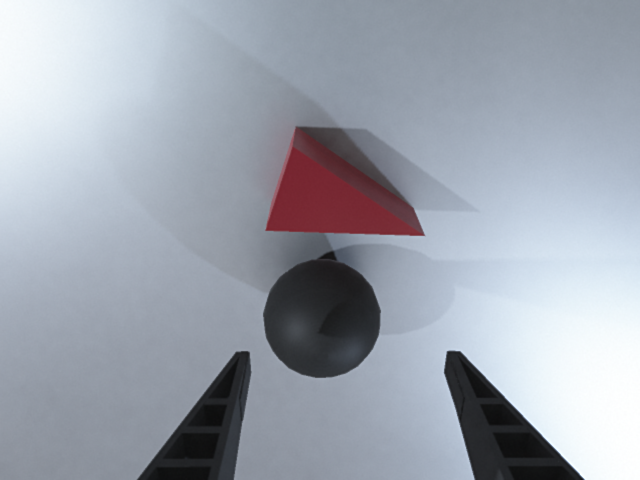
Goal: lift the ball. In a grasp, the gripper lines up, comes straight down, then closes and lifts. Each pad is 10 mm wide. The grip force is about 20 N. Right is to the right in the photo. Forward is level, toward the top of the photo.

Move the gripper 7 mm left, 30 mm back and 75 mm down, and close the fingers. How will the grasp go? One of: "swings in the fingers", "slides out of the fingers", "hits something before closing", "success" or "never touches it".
success

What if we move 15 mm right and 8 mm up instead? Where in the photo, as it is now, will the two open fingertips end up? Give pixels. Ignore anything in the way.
[293, 377] and [495, 377]
